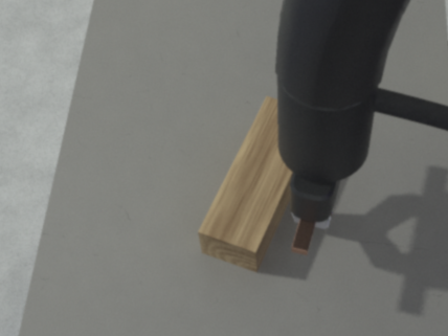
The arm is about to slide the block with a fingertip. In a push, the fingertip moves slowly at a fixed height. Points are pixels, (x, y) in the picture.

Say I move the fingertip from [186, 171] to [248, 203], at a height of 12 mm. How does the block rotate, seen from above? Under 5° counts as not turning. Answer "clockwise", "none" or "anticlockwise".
anticlockwise
